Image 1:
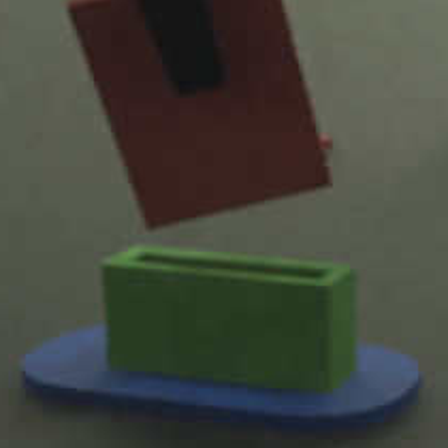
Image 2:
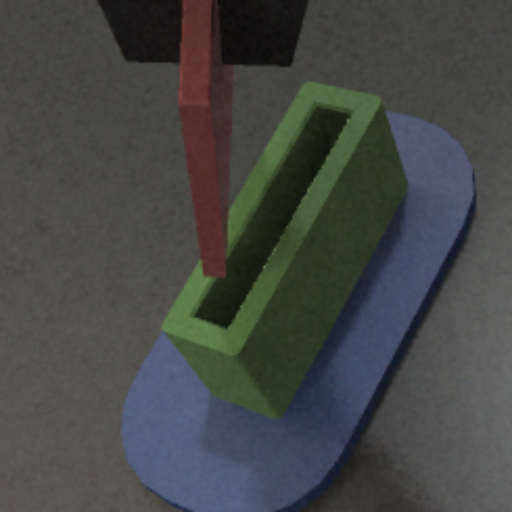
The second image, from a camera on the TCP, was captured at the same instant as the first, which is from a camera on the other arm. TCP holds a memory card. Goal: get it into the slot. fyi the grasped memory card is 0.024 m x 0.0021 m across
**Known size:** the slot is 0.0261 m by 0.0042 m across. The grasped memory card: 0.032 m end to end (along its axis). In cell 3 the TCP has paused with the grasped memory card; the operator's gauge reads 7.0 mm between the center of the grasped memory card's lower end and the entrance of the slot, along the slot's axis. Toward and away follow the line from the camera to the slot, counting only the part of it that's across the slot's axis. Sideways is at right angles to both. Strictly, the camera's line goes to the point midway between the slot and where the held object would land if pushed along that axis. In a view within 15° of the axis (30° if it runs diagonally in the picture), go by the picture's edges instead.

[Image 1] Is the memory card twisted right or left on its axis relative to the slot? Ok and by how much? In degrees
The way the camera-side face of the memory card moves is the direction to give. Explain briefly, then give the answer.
Across its bottom, its midline runs from (147, 226) to (332, 181)
Matched to the slot, that would run from (156, 203) to (327, 205)
So it's rolled about 26° right
Answer: 26 degrees right

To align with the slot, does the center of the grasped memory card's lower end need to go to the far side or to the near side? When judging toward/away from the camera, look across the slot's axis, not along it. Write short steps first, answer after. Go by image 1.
Image 1: bottom at (240, 204), slot at (228, 264)
Image 2: bottom at (219, 157), slot at (272, 211)
Let g be the gap along the axis, d the offset away from image 1's camera, and s the offset to the right in image 1
s ≈ 1.8 mm
In image 1 it looks 7.6 mm out along the axis: 0.96 g + 0.27 d = 7.6
In image 2 it looks -2.2 mm across the axis (right is positive): -0.91 d + 0.41 s = -2.2
Solving: g = 7.0 mm, d = 3.2 mm
Answer: Near side

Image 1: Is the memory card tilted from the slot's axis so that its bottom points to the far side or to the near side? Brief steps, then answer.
If it were straight, the memory card would be seen about 76° from end-on
It's seen about 58° from end-on
Its rear end leans 76 - 58 = 18° to the near side, so its bottom points to the far side
Answer: Far side

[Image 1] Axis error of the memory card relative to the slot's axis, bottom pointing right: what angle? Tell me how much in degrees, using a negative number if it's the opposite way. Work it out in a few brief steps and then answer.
Bottom at (240, 204)
10 mm back along its center line: (219, 138)
If it were straight, that would be at (237, 126)
The difference has a component of 18.8 px left
At about 8.15 px/mm, that's 18.8 / 8.15 = 2.3 mm
Its rear end leans asin(2.3 / 10) = 13° that way, so its bottom points right
Answer: 13
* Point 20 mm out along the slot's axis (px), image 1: (222, 107)
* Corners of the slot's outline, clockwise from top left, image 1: (127, 260), (143, 251), (330, 269), (317, 278)
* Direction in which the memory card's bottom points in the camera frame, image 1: [0.18, 0.80, 0.57]
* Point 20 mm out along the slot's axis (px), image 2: (200, 67)
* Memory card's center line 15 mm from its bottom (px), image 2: (212, 72)
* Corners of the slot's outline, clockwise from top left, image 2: (315, 104), (350, 112), (227, 327), (192, 315)
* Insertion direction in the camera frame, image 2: [0.31, 0.38, 0.87]
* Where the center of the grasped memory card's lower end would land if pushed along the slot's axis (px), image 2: (243, 202)
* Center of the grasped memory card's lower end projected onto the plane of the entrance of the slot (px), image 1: (242, 257)

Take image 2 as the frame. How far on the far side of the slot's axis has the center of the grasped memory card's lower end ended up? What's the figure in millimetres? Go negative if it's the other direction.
3.0
